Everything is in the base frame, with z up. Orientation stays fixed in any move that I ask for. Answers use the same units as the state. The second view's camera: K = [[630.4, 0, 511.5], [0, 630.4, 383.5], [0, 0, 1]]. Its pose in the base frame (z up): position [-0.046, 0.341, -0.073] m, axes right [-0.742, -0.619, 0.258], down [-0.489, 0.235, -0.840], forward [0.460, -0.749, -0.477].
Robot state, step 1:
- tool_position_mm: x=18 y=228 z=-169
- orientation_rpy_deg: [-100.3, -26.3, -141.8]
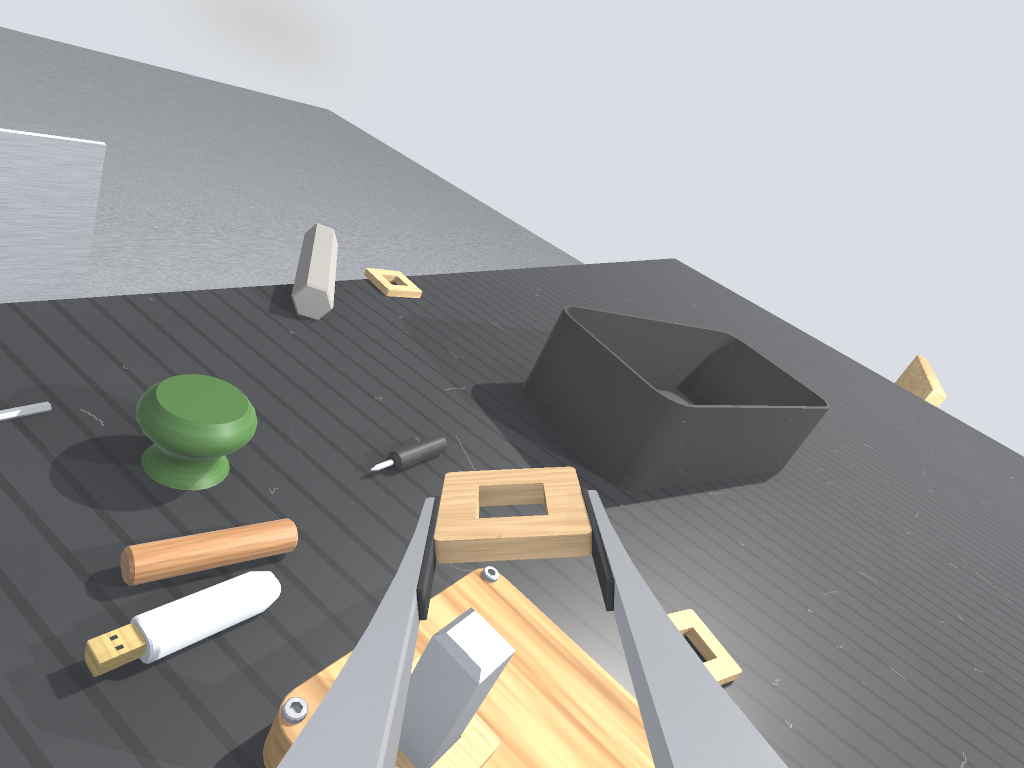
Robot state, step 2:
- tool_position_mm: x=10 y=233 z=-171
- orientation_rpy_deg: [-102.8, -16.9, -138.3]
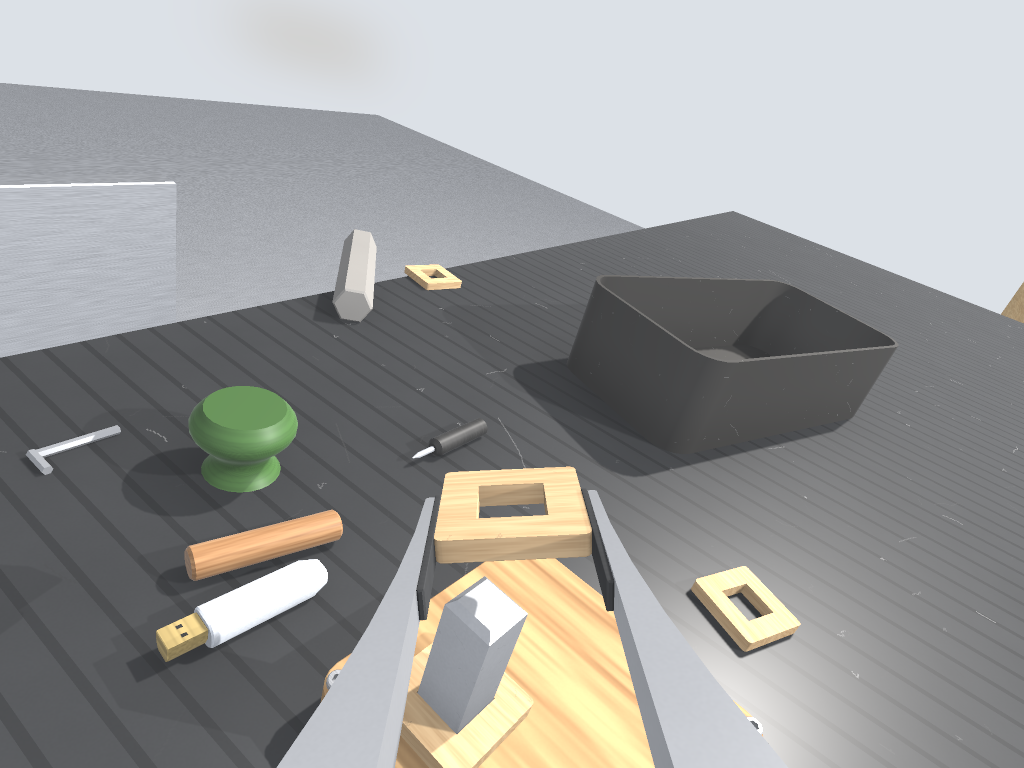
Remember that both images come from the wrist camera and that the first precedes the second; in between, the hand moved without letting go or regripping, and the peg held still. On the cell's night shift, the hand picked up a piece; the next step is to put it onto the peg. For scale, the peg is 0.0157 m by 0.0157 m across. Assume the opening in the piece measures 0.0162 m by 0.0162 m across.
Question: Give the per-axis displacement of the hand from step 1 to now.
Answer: x=-8 y=5 z=-2
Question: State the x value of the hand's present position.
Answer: 10
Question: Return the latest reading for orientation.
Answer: [-102.8, -16.9, -138.3]
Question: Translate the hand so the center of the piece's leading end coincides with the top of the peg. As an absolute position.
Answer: x=8 y=234 z=-198
